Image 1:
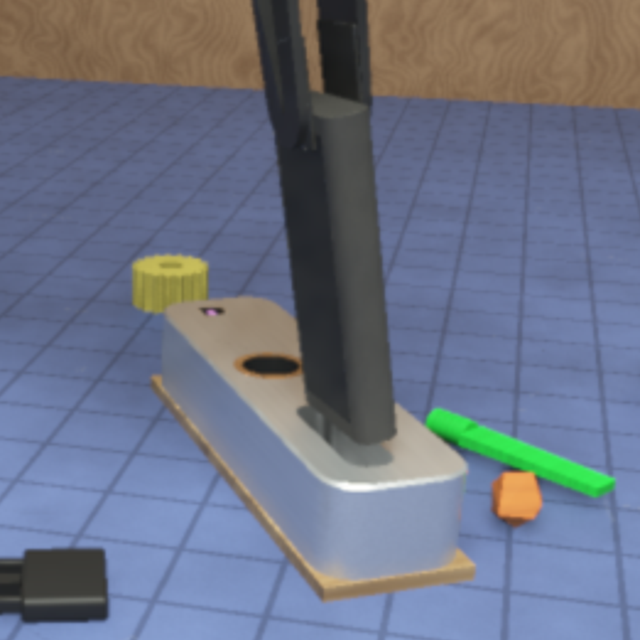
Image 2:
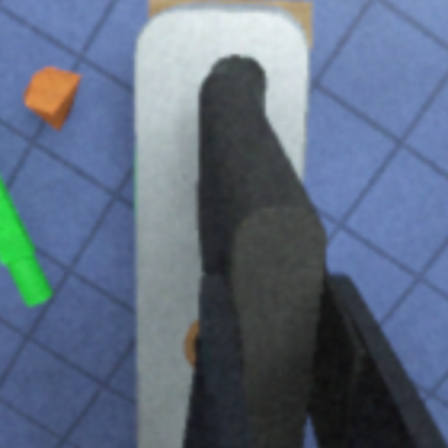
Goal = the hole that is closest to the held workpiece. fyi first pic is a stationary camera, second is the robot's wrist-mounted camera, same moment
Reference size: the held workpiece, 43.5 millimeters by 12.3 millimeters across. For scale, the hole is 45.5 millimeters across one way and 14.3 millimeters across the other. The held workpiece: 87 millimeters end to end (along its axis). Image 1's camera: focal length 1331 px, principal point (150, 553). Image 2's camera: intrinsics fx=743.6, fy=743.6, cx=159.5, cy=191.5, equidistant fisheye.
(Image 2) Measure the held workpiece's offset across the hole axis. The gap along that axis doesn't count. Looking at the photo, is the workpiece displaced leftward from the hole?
Yes
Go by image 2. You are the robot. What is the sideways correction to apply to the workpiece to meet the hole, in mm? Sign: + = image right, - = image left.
+2.7 mm
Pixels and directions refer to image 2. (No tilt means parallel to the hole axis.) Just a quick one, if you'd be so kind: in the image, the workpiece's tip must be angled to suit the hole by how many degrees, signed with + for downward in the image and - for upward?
+3°
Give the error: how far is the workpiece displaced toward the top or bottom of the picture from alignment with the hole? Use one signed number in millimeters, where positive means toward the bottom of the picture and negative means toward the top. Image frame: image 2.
+2.3 mm
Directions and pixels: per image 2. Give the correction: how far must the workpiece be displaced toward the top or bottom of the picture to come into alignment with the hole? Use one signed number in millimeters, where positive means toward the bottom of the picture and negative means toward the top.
-2.3 mm
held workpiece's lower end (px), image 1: (349, 416)
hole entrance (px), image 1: (343, 433)
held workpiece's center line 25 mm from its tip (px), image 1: (340, 333)
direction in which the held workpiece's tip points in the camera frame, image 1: [0.16, 0.87, 0.46]
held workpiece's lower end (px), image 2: (223, 158)
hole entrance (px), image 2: (235, 146)
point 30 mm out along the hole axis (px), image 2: (226, 180)
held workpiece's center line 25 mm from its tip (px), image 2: (232, 195)
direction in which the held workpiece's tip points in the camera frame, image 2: [0.00, -0.35, 0.94]
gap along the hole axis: 4.0 mm
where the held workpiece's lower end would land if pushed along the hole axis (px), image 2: (224, 154)
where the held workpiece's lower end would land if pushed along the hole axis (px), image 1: (348, 429)
